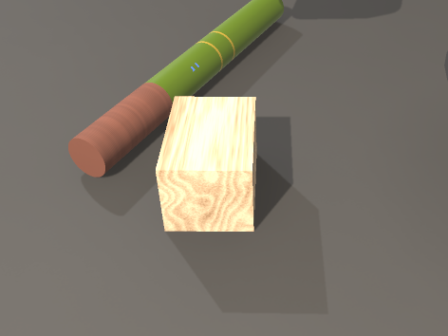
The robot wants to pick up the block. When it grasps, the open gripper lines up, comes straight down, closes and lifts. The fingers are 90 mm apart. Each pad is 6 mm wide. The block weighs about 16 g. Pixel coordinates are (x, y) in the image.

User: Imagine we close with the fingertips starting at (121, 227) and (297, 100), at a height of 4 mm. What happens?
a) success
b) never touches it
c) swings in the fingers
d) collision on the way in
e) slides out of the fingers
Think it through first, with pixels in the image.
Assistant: Way in: clear.
The fingers overlap it by 20 mm from their tips.
They meet a corner or a slope.
That's too steep for friction to hold.
Answer: e
